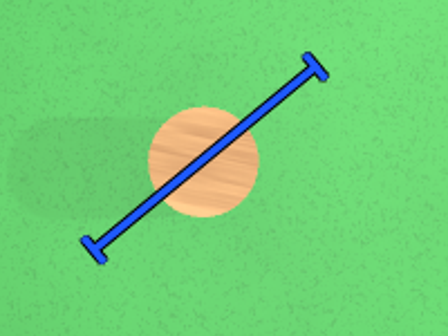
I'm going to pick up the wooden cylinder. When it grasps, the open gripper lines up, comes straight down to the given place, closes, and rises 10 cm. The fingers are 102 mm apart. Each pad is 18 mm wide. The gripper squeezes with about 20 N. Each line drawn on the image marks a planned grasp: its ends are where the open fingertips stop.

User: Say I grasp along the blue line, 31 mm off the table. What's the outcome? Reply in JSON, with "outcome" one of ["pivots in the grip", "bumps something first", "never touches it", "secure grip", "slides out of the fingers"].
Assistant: {"outcome": "secure grip"}
